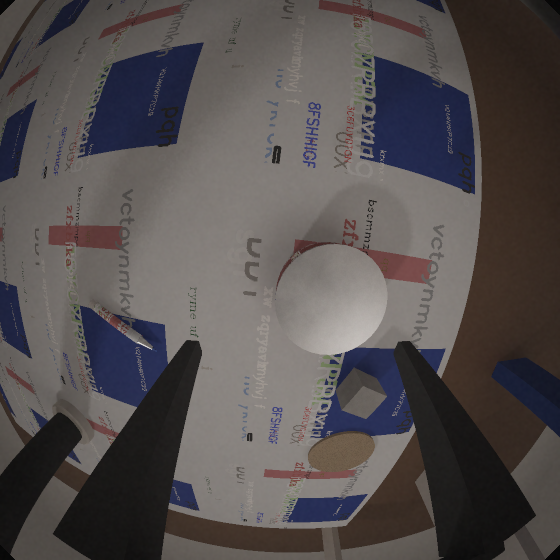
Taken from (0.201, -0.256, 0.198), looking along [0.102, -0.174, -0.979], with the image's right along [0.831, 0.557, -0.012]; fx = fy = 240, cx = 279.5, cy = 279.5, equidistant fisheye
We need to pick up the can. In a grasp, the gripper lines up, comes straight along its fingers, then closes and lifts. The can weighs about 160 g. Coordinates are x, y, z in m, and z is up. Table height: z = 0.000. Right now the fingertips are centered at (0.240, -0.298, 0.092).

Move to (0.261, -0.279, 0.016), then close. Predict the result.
It's held firmly, and lifts cleanly.
